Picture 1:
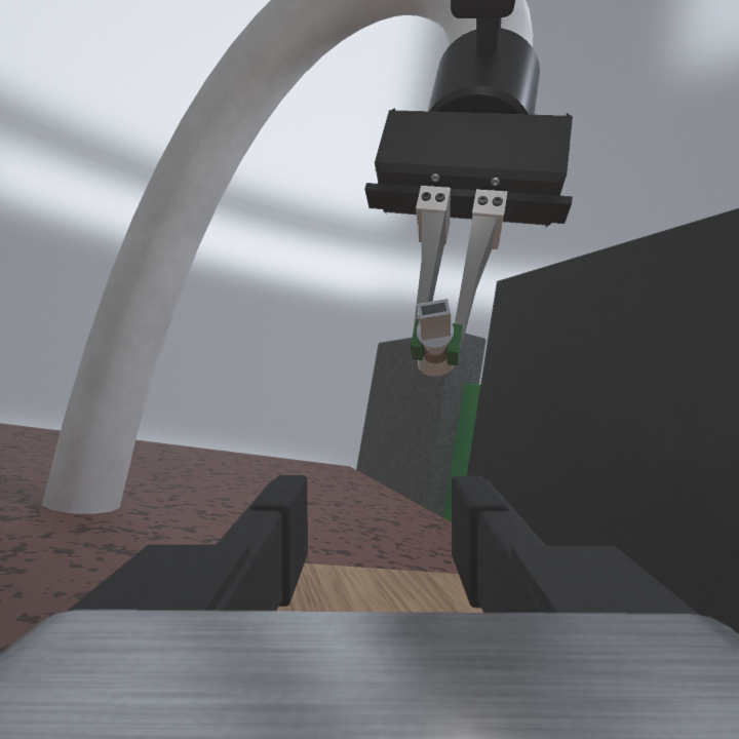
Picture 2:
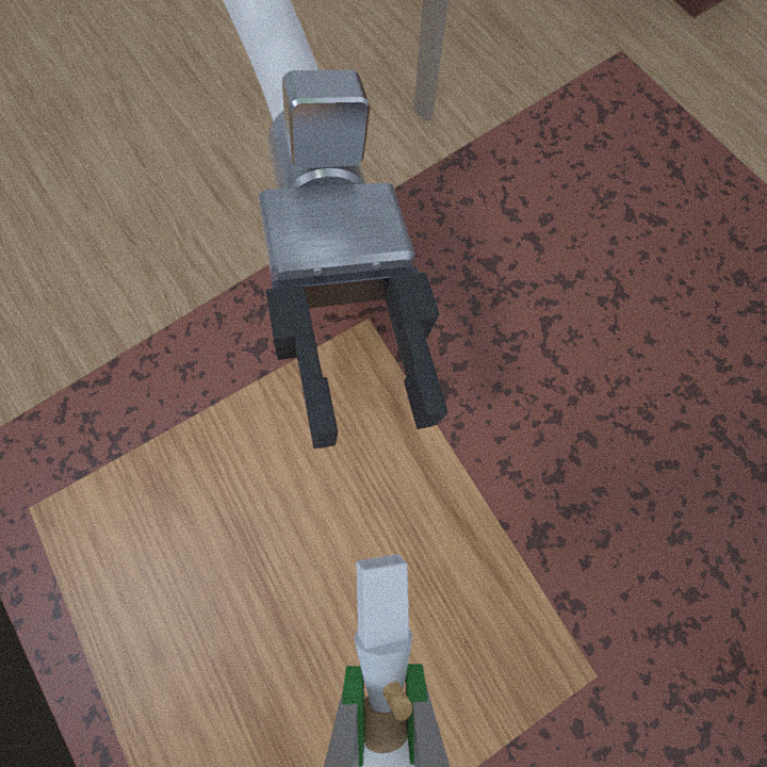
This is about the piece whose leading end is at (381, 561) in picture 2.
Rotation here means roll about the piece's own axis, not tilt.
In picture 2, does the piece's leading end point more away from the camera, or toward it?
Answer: toward
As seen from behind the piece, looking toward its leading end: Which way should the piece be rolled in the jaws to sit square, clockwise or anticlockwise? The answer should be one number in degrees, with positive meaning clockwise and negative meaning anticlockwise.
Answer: -19
